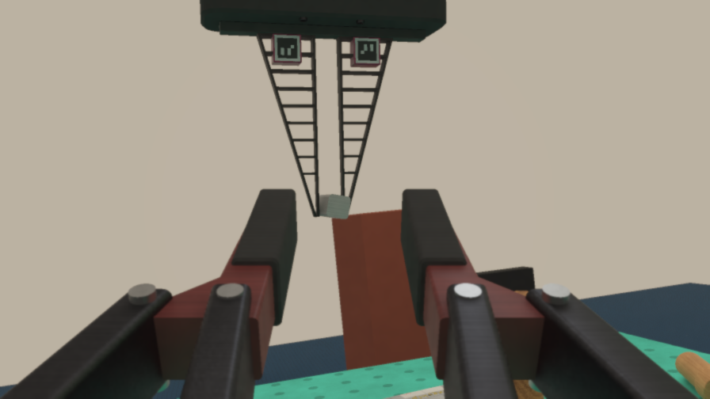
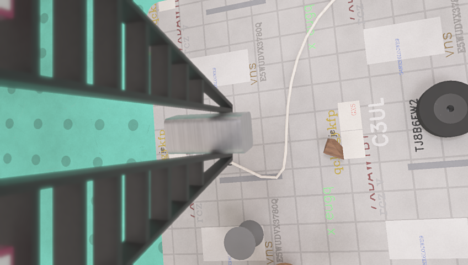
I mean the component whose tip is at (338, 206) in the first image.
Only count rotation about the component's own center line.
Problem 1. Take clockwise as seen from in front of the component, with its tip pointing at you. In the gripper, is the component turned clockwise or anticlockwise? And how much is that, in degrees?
Clockwise, 11°
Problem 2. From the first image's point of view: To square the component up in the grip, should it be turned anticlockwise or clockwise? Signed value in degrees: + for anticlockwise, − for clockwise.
11
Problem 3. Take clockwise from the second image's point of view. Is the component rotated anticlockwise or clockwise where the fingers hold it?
Anticlockwise
